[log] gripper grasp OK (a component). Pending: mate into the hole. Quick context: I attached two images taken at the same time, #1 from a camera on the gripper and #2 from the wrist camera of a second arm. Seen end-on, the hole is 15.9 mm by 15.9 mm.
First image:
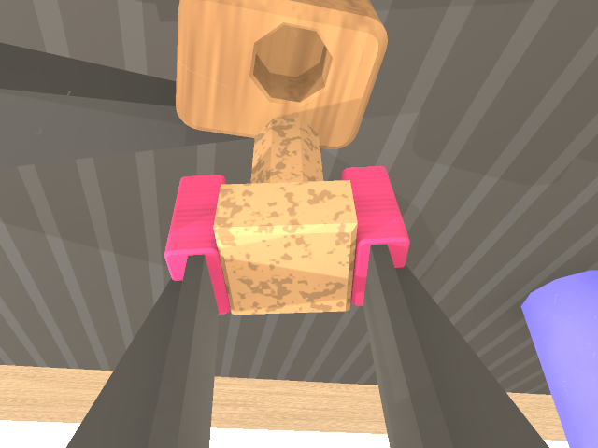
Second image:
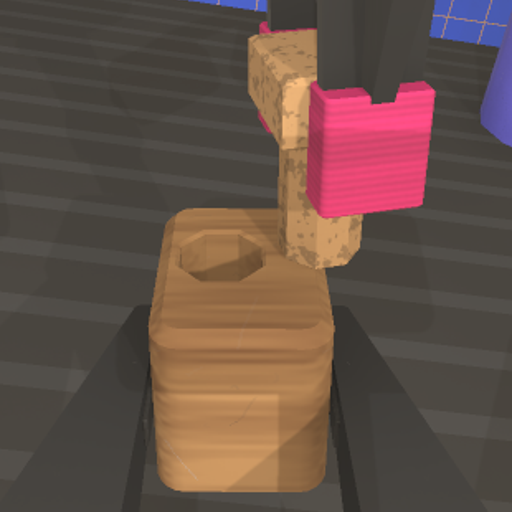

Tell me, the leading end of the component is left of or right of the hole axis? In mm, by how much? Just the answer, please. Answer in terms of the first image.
2.7 mm left
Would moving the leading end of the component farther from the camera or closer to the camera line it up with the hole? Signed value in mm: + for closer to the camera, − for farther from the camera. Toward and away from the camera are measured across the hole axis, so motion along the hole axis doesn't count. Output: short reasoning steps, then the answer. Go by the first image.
The first image: tip at (287, 145), hole at (292, 67)
The second image: tip at (318, 244), hole at (221, 253)
Let g be the gap along the axis, d the offset away from the first image's camera, and s the offset to the right in the first image
s ≈ -2.7 mm
In the first image it looks 17.4 mm out along the axis: 0.41 g + 0.91 d + 0.03 s = 17.4
In the second image it looks 1.4 mm out along the axis: 0.82 g + 0.14 d + 0.56 s = 1.4
Solving: g = 0.3 mm, d = 19.1 mm
Answer: 19.1
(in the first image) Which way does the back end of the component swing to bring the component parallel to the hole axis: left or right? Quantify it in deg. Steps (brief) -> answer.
Tip at (287, 145)
30 mm back along its center line: (288, 233)
If it were straight, that would be at (293, 233)
The difference has a component of 5.6 px left
At about 5.27 px/mm, that's 5.6 / 5.27 = 1.1 mm
Its back end leans asin(1.1 / 30) = 2° that way, so its tip points right
Answer: 2 degrees right
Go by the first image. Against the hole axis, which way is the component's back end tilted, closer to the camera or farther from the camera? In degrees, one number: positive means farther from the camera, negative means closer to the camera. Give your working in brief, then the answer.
If it were straight, the component would be seen about 34° from end-on
It's seen about 33° from end-on
Its back end leans 34 - 33 = 1° closer to the camera, so its tip points farther from the camera
Answer: -1
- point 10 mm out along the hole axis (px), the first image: (295, 89)
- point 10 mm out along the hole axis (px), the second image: (220, 209)
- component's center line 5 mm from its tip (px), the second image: (319, 223)
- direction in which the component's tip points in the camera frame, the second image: [0.01, 0.89, 0.45]
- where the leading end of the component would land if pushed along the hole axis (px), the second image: (318, 246)
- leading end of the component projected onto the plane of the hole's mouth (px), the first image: (287, 144)
